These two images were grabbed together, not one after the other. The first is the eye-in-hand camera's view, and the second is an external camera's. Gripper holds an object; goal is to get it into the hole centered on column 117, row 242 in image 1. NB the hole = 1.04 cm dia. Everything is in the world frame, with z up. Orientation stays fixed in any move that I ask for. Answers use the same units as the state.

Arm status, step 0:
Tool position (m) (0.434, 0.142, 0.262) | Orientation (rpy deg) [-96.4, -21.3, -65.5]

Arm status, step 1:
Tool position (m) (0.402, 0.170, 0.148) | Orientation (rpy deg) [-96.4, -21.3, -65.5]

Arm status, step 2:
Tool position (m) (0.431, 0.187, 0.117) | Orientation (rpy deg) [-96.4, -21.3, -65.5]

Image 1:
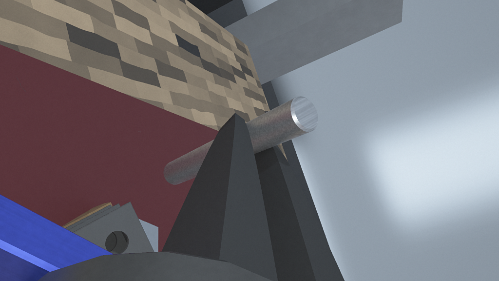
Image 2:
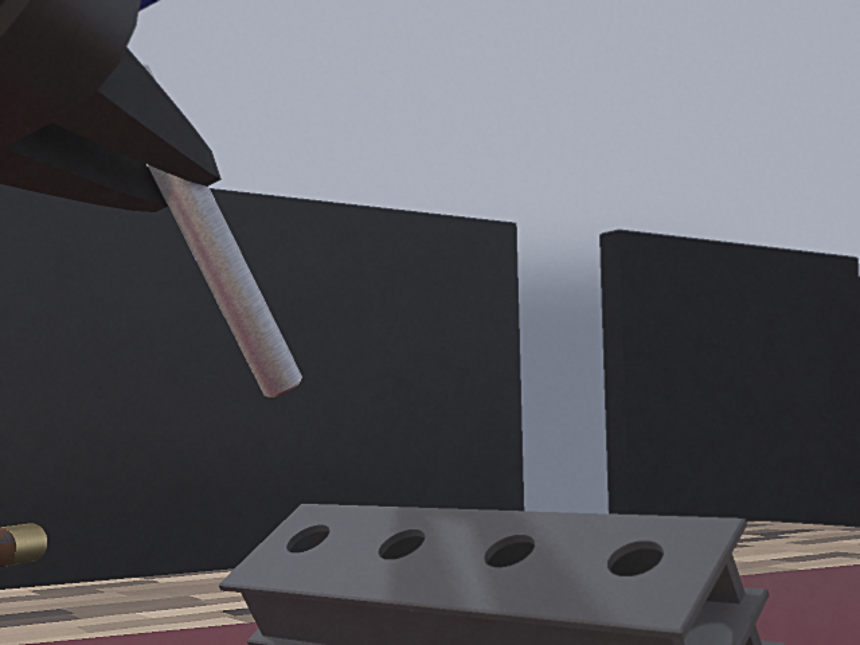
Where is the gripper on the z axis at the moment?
0.117

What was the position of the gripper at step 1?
(0.402, 0.170, 0.148)

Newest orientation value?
[-96.4, -21.3, -65.5]

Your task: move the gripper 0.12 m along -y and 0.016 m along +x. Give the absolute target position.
(0.447, 0.067, 0.117)
